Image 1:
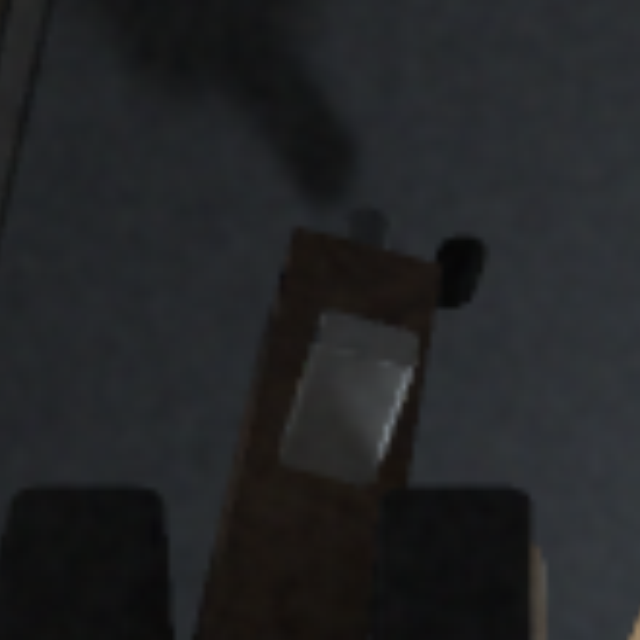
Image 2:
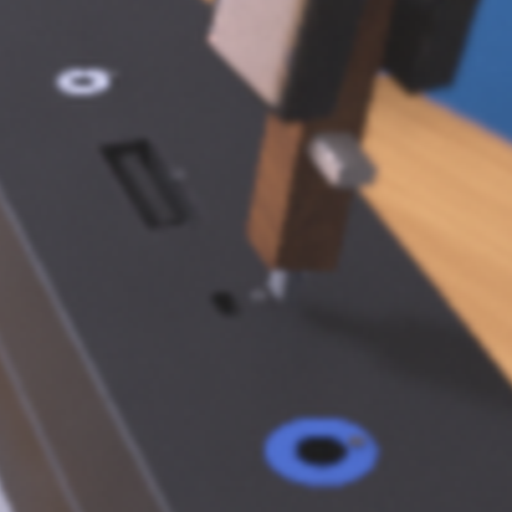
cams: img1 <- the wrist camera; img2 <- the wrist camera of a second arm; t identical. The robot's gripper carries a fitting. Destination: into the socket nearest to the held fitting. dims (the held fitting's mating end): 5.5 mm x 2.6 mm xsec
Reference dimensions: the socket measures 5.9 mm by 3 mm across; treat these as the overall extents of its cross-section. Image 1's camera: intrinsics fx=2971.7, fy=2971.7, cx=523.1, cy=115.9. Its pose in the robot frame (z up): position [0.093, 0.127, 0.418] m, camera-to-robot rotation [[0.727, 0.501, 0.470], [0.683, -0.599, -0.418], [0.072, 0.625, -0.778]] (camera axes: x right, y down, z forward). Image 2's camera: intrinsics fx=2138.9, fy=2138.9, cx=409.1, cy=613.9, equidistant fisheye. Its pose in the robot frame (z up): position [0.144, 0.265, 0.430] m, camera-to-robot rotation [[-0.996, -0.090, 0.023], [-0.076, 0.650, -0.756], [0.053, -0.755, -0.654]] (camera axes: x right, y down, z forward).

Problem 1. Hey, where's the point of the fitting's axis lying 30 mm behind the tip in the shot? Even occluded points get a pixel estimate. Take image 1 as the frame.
(288, 622)

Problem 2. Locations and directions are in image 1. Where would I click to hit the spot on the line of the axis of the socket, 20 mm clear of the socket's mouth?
(476, 522)

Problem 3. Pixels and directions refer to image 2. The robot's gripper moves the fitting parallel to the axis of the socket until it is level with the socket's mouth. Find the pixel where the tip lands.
(283, 306)

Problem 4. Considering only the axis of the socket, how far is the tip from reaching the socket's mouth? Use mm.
2.0 mm

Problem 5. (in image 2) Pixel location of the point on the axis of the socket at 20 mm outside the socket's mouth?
(227, 161)

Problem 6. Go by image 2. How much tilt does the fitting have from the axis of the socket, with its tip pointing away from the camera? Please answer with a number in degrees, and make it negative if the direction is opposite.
-3

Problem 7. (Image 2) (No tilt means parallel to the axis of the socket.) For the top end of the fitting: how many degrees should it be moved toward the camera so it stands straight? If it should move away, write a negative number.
+3°

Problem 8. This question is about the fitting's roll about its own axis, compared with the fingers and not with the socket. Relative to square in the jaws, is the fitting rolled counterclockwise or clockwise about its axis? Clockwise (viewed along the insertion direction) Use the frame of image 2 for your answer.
clockwise

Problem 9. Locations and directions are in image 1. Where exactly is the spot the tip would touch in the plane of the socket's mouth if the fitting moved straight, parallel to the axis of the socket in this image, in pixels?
(360, 219)

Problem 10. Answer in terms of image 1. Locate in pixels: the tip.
(361, 242)

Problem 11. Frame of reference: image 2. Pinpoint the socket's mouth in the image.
(226, 303)

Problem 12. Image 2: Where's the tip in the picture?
(283, 292)

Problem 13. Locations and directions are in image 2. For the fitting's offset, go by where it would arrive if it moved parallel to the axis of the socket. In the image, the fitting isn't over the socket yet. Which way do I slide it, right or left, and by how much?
Left, 7.0 mm

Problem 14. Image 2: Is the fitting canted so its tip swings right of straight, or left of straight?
Left

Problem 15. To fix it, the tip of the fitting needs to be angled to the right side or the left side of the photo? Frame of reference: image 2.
It needs to be angled to the right side.

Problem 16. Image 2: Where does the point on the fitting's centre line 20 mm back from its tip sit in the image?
(312, 147)

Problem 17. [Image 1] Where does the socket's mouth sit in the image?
(455, 272)

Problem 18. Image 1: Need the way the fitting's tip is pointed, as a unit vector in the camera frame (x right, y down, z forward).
[0.08, -0.59, 0.81]
